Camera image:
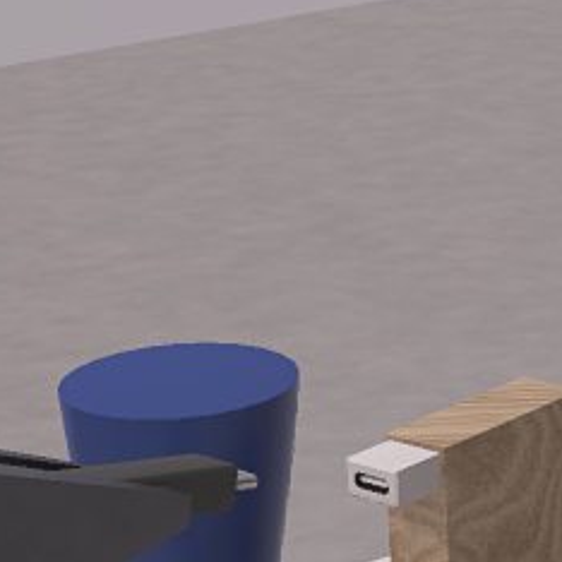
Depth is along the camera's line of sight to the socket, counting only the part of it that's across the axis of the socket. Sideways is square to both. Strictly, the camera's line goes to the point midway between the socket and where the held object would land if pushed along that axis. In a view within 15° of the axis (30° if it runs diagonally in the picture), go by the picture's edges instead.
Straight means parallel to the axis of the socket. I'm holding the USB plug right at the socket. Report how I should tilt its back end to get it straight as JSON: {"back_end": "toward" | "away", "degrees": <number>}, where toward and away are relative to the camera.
{"back_end": "away", "degrees": 5}

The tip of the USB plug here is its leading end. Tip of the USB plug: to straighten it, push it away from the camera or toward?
Toward

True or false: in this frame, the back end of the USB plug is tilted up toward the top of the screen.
True

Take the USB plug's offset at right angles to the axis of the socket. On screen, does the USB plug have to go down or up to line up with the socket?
Down

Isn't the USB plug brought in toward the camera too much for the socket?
Yes

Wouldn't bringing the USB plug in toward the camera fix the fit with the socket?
No

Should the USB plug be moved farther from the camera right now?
Yes
